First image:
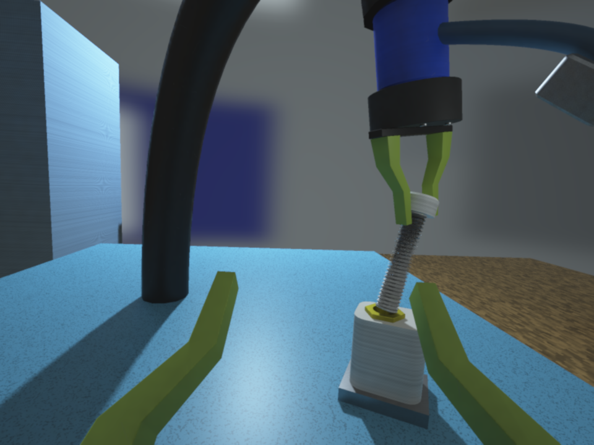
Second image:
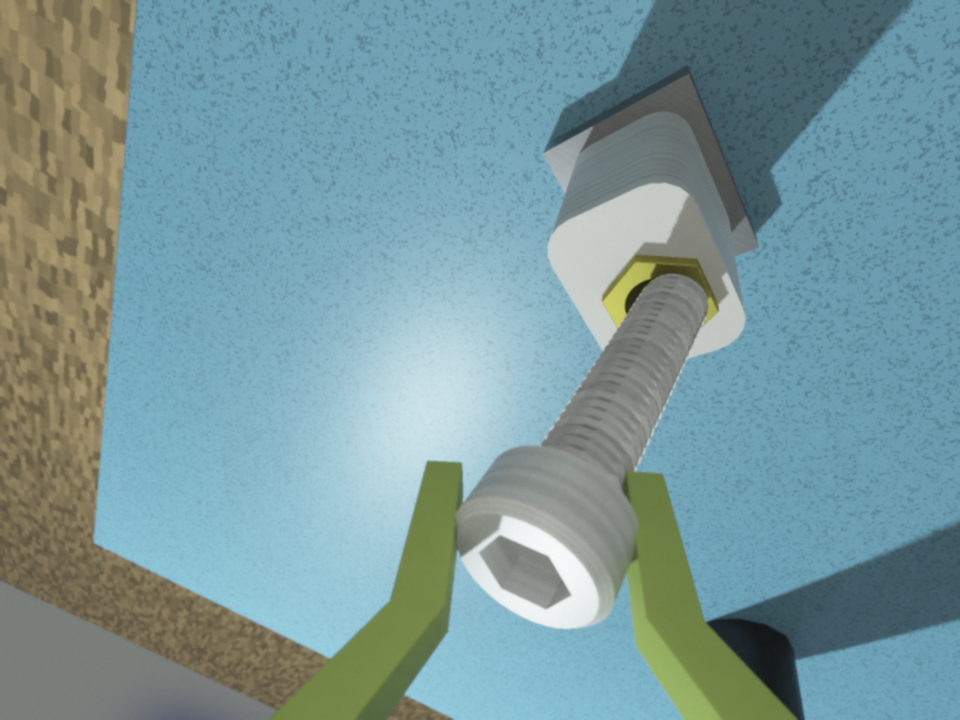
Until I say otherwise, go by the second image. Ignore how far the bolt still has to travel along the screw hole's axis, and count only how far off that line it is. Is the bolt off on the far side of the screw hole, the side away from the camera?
No
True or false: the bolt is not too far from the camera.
True
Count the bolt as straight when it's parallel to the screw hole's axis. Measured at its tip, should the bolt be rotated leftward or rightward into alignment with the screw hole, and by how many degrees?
Leftward, 14°
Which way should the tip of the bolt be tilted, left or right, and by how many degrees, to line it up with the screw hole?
Left, 14 degrees
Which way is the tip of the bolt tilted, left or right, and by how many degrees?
Right, 14 degrees
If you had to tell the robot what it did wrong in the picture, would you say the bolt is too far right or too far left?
I'd say it's too far right.
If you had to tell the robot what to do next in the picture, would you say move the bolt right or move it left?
I'd say move it left.
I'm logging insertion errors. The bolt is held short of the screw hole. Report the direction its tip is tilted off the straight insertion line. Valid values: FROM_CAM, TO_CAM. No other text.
FROM_CAM
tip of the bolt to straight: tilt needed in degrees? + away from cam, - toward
-6°
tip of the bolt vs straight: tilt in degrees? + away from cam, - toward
+6°
